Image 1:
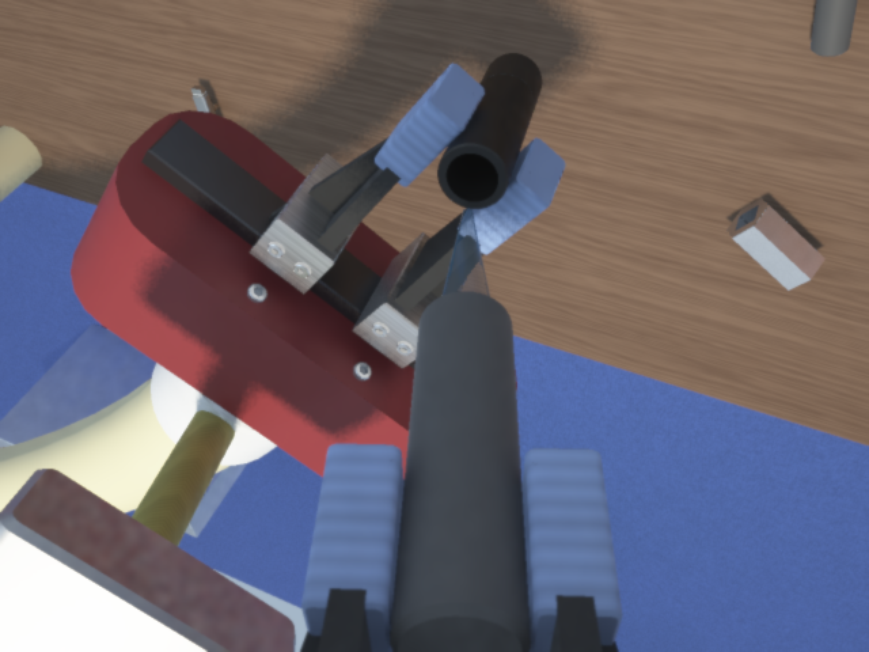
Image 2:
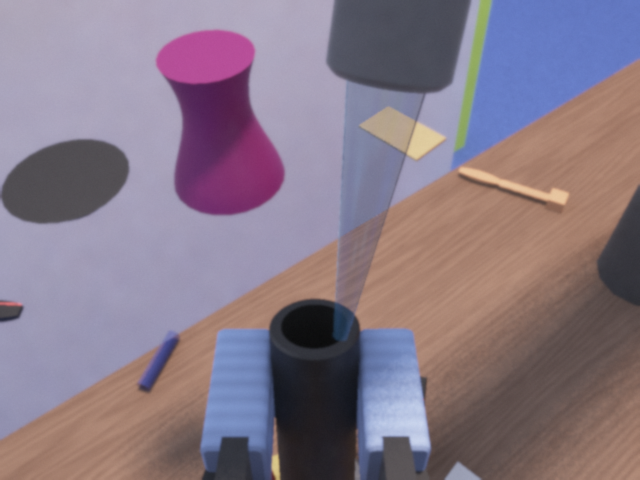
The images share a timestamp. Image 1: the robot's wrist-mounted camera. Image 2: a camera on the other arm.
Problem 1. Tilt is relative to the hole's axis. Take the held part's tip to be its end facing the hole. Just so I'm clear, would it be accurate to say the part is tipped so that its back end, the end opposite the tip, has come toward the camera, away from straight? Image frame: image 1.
Yes
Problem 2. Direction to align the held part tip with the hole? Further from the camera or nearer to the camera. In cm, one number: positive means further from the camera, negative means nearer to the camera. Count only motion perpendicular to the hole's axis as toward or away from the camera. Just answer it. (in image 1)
-0.6
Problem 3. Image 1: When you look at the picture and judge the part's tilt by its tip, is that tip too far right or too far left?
The tip is too far left.
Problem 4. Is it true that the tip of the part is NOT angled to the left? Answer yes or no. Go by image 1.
no
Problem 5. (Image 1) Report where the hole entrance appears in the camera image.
[472, 178]
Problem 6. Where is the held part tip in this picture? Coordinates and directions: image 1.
[467, 212]
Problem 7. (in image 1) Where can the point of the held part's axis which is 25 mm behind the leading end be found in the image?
[466, 280]
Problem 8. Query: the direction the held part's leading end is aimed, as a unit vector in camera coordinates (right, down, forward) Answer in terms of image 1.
[0.04, -0.61, 0.79]
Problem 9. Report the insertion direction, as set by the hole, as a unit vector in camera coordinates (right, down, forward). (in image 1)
[0.23, -0.59, 0.77]
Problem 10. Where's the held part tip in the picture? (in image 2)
[340, 337]
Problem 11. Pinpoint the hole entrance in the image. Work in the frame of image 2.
[314, 325]
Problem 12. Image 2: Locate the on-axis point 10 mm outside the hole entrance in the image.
[313, 275]
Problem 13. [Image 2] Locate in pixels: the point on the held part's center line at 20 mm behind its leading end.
[362, 216]
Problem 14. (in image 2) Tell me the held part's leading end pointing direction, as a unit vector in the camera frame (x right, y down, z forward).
[-0.14, 0.89, 0.43]
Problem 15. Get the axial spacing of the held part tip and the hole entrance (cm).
0.2
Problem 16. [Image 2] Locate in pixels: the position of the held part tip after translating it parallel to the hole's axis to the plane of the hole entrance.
[340, 348]
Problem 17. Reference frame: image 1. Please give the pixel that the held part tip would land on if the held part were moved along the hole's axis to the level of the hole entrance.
[469, 206]
